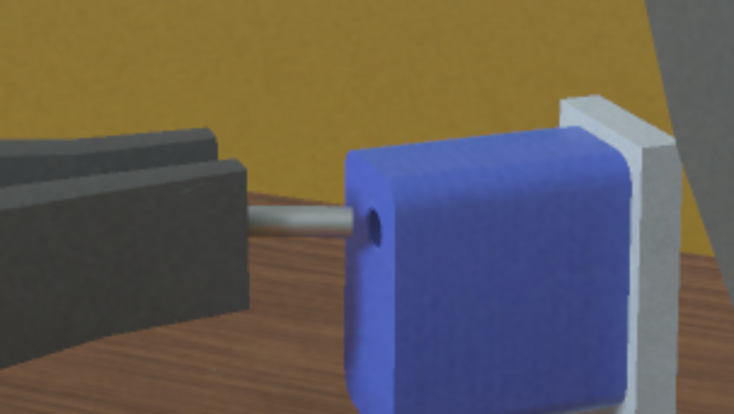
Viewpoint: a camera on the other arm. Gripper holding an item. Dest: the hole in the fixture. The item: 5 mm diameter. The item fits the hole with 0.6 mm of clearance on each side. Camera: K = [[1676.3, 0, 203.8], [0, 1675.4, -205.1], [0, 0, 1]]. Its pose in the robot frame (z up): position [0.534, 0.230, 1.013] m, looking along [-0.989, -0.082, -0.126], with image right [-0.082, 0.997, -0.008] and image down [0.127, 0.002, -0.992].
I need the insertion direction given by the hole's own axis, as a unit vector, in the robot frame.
[-0.36, 0.93, 0.00]

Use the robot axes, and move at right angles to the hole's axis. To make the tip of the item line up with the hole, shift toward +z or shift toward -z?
-z

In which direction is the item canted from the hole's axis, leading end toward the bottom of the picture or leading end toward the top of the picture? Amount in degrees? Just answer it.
down, 8°

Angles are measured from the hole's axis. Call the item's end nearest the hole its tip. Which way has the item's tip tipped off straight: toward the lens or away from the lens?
Toward the lens, by 20°.

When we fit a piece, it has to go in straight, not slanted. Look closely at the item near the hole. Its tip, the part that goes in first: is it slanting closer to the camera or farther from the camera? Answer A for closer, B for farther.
A

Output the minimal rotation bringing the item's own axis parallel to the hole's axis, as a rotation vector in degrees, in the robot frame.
[-1, 0, 22]
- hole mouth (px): (373, 228)
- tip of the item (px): (352, 222)
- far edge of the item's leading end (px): (352, 223)
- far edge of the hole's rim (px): (367, 229)
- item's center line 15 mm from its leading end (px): (259, 221)
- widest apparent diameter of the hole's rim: 39 px
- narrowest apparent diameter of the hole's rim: 13 px
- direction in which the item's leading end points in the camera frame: [1.00, -0.01, -0.09]
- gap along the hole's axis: 4 mm
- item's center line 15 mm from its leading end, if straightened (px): (264, 233)
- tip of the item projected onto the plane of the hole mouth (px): (373, 219)
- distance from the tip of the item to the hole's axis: 1 mm
